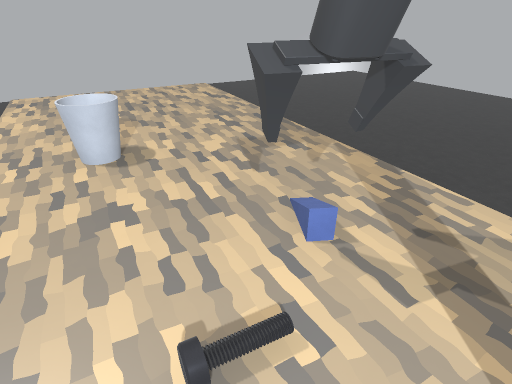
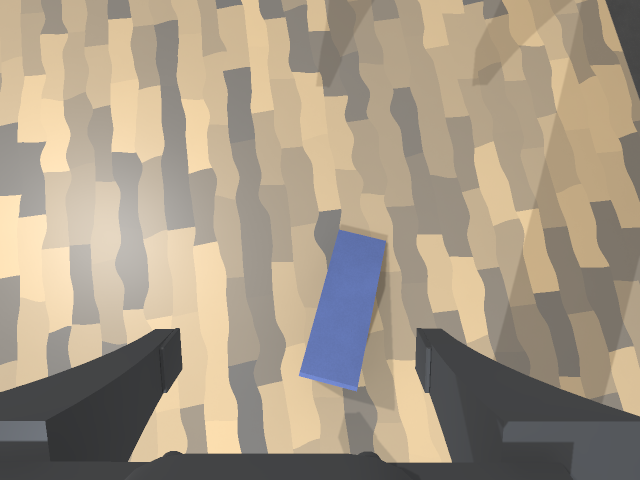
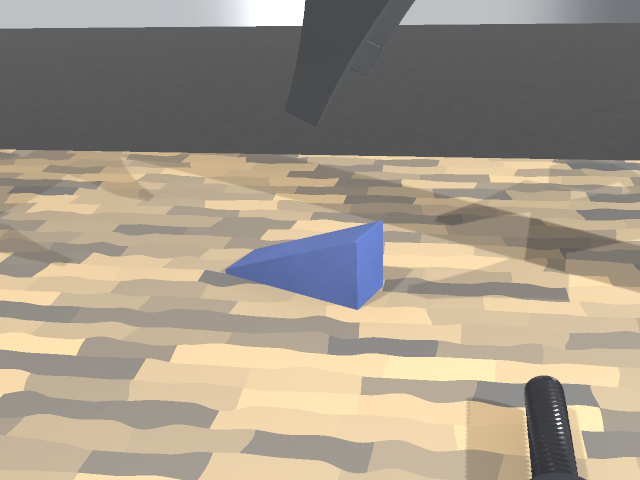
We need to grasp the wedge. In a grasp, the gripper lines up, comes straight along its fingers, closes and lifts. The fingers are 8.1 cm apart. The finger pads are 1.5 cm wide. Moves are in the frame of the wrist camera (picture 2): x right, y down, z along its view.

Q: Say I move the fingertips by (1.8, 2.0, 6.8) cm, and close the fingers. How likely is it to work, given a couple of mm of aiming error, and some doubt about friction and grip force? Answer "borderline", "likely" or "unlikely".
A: unlikely
